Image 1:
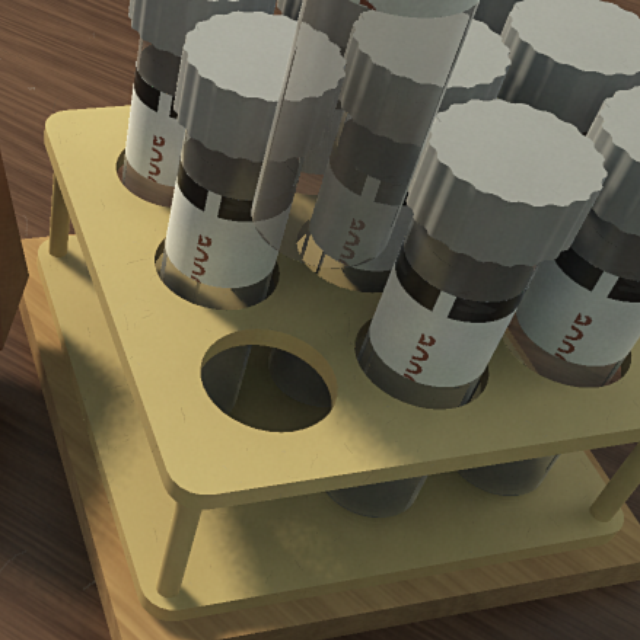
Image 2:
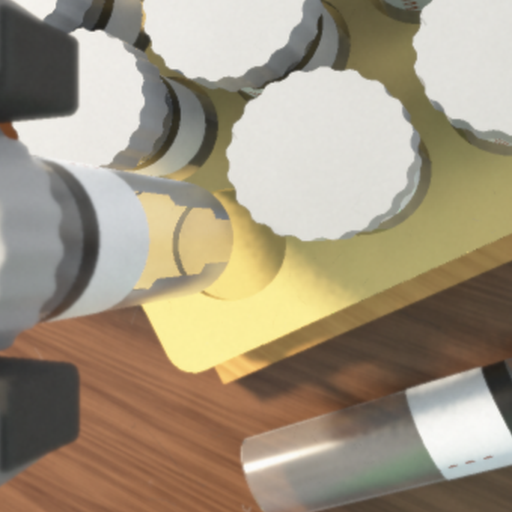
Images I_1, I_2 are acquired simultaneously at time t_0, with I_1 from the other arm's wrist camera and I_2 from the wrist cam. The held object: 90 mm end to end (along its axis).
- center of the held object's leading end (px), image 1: (318, 225)
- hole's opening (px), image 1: (268, 378)
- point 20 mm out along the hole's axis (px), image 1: (291, 304)
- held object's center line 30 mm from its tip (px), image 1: (368, 67)
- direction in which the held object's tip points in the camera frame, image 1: [-0.07, 0.65, 0.75]
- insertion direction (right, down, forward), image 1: [-0.07, 0.65, 0.75]
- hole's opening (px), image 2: (226, 244)
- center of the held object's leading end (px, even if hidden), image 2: (175, 239)
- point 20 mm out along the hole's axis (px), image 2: (200, 245)
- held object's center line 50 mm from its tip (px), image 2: (60, 239)
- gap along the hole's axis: 37.2 mm
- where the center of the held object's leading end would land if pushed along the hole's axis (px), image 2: (229, 239)
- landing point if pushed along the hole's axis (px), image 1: (272, 374)

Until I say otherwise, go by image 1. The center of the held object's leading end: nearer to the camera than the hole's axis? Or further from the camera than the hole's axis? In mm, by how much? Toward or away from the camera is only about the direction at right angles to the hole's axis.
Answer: further, 1.4 mm

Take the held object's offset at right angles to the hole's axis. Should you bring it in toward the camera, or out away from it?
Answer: In toward the camera

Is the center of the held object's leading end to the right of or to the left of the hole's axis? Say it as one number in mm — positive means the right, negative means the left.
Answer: 0.4
